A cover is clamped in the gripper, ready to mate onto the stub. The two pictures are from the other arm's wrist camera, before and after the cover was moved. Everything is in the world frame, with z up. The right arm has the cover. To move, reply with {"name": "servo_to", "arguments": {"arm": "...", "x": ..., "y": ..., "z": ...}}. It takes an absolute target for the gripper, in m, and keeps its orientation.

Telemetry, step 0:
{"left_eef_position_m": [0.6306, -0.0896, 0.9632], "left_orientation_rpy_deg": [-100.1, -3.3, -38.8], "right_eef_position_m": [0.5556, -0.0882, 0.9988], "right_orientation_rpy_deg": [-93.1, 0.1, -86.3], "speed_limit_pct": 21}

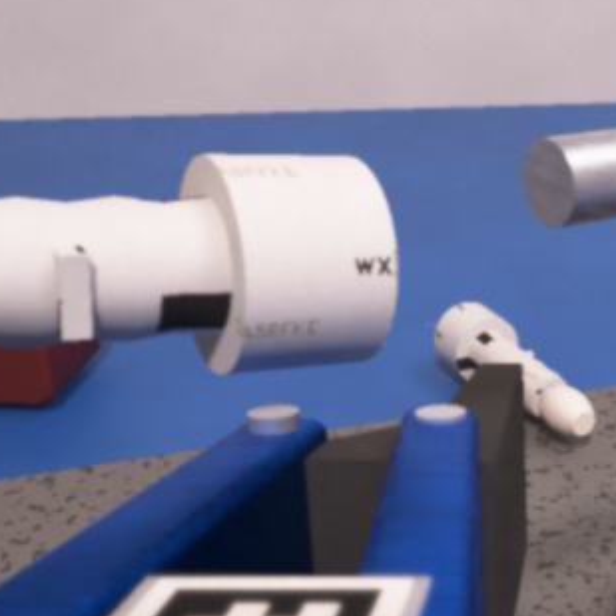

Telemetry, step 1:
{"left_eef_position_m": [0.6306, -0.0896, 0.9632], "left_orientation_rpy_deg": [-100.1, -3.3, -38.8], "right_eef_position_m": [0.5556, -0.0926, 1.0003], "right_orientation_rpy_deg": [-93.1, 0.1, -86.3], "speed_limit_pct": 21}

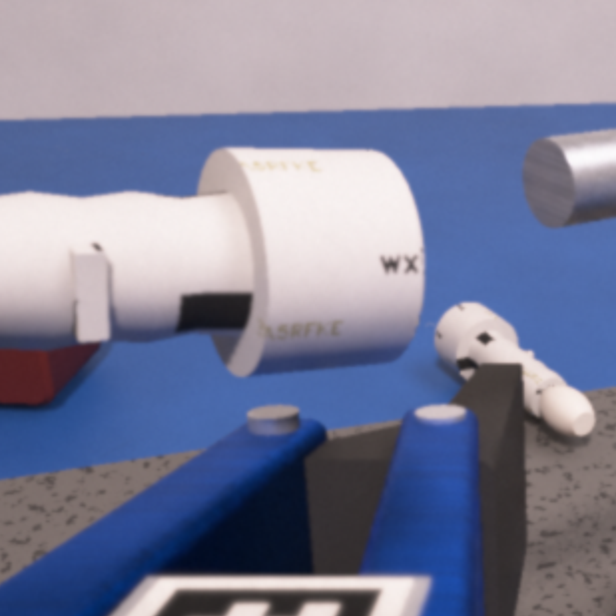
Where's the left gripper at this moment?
[0.6306, -0.0896, 0.9632]

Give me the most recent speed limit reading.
21%
